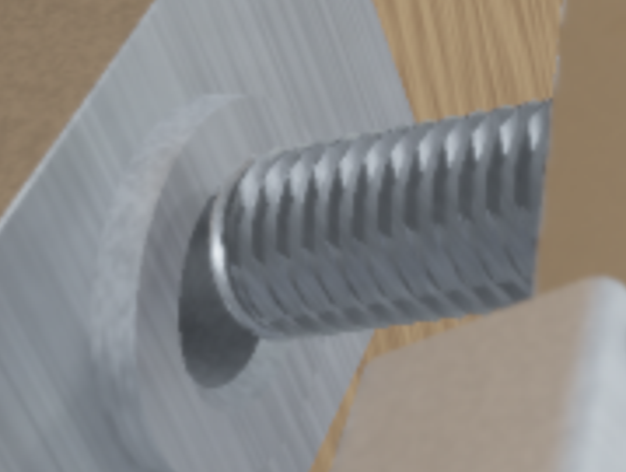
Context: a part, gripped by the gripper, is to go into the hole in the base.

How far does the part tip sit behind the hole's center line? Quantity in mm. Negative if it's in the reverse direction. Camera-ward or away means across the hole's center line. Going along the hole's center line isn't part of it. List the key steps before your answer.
Tip at [270, 245], hole at [244, 288]
Gap along the axis ≈ 7.8 mm
Pushed straight in, it lands at [188, 241]
Its miss has a component of 60.8 px toward the viewer
Scale that way ≈ 5.95 px/mm
Offset = 60.8 / 5.95 = 10.2 mm
Final answer: -10.2
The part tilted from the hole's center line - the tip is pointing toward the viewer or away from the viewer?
away
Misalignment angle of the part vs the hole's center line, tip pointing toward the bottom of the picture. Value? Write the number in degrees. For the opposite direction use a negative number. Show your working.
Tip at [270, 245]
20 mm back along its center line: [463, 214]
If it were straight, that would be at [491, 256]
The difference has a component of 39.2 px toward the top of the picture
At about 12.79 px/mm, that's 39.2 / 12.79 = 3.1 mm
Its rear end leans asin(3.1 / 20) = 9° that way, so its tip points toward the bottom of the picture
Final answer: 9
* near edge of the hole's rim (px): [192, 286]
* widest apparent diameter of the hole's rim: 201 px
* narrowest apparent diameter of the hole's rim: 98 px
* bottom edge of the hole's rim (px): [233, 389]
